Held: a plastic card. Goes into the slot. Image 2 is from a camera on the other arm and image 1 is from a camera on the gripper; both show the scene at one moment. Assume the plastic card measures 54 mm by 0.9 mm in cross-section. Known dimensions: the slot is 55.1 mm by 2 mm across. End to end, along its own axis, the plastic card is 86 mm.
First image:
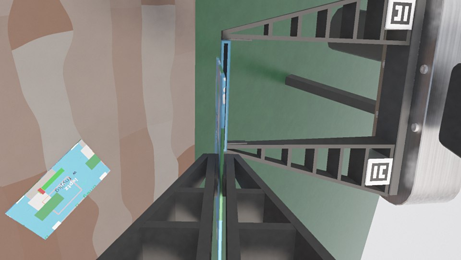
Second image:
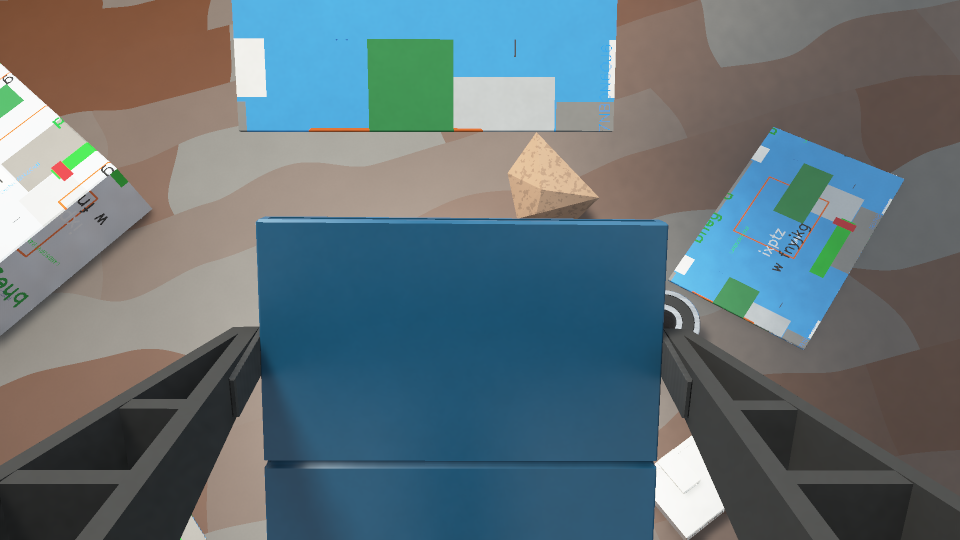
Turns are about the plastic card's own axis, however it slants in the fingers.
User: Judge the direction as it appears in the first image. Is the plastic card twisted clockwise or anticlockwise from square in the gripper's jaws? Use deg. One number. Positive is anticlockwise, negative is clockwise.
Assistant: 0
